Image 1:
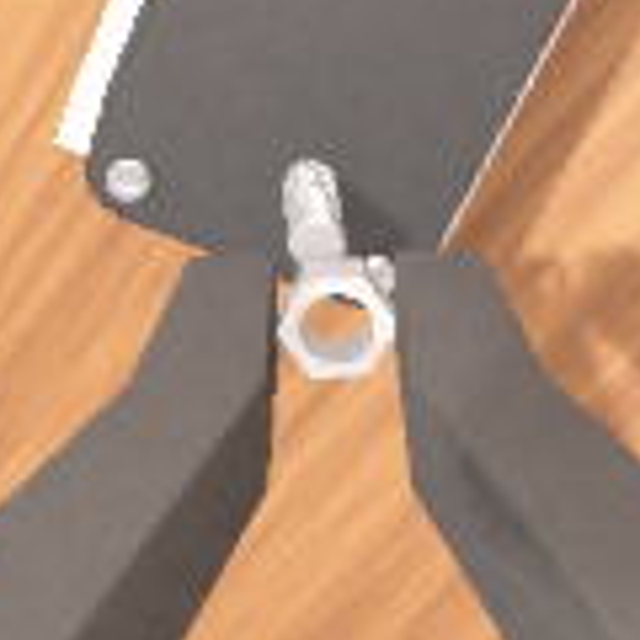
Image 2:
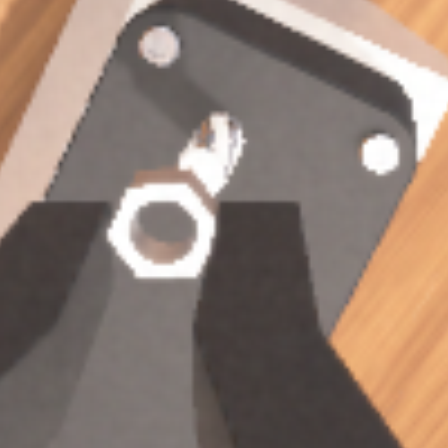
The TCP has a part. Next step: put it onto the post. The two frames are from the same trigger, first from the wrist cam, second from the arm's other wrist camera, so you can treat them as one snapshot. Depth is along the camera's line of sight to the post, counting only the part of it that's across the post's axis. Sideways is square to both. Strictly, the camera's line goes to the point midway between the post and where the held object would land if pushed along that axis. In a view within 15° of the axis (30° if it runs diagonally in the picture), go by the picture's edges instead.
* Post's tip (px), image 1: [317, 246]
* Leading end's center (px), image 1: [336, 306]
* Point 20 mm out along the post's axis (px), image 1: [328, 341]
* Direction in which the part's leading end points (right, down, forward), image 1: [-0.02, -0.31, 0.95]
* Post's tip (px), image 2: [200, 174]
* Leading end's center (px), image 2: [169, 211]
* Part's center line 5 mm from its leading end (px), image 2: [163, 231]
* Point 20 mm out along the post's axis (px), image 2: [168, 232]
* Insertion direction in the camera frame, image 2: [0.06, -0.14, 0.99]
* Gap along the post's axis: 13.5 mm
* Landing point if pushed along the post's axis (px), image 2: [190, 174]
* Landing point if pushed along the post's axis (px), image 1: [328, 245]

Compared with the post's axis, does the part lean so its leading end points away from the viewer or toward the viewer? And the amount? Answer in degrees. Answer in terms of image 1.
5° away

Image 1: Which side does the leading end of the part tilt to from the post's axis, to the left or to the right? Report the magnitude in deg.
3° right
